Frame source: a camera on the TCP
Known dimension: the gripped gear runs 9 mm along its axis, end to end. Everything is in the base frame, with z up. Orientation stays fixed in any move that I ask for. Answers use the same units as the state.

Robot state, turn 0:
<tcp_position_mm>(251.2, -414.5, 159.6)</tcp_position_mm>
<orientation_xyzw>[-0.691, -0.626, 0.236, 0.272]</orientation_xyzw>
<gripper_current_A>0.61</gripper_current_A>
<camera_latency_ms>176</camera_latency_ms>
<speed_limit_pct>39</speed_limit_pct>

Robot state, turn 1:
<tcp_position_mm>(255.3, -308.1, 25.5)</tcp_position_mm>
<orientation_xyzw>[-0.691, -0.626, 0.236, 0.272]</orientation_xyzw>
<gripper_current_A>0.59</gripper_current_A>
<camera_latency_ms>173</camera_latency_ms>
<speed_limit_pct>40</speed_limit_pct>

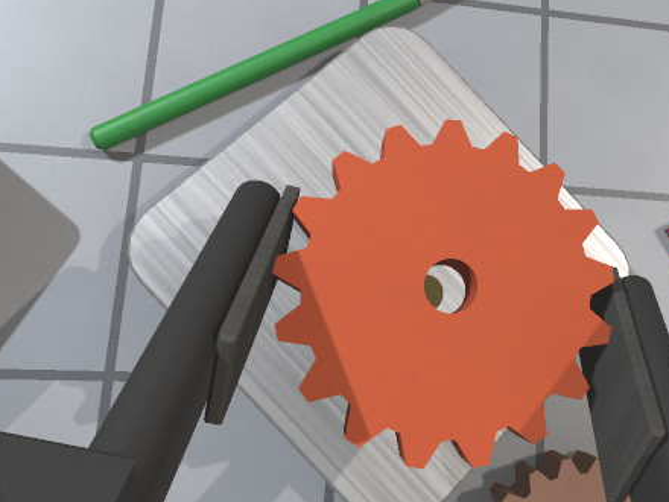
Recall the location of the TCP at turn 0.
(251.2, -414.5, 159.6)
